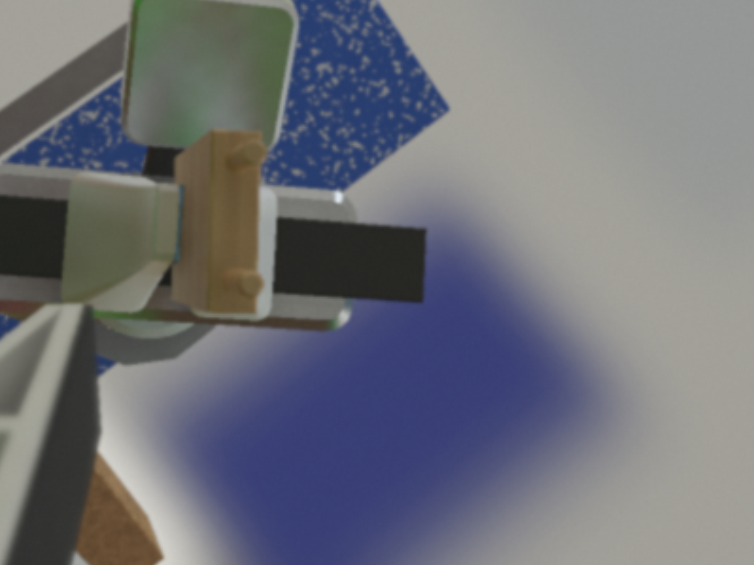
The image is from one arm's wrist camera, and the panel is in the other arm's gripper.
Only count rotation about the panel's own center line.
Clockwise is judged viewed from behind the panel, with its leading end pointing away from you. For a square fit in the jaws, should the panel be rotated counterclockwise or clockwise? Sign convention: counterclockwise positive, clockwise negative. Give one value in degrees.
3
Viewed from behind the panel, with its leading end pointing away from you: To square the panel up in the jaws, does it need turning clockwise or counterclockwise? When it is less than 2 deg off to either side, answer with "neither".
Counterclockwise
